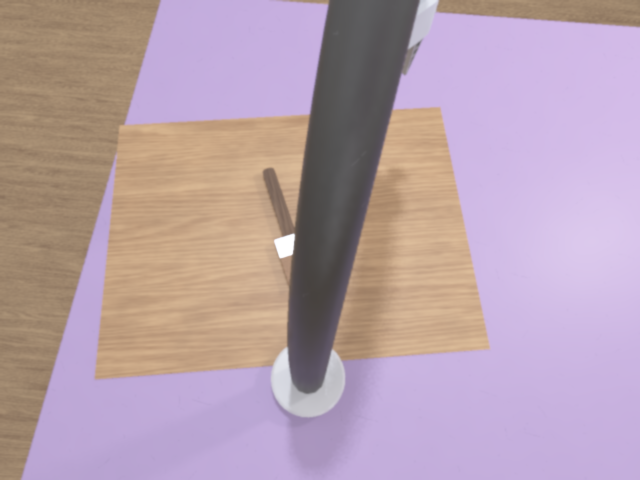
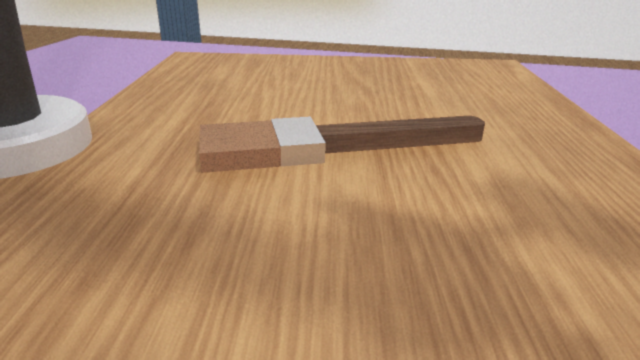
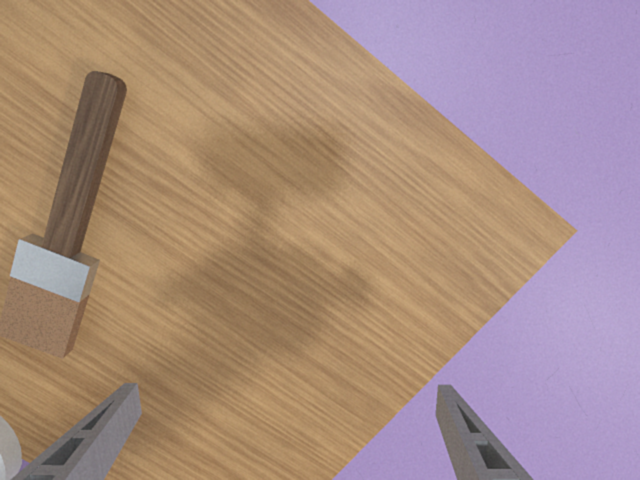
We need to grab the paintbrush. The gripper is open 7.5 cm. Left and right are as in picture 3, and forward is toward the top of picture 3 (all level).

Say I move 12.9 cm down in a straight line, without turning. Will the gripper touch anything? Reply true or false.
false
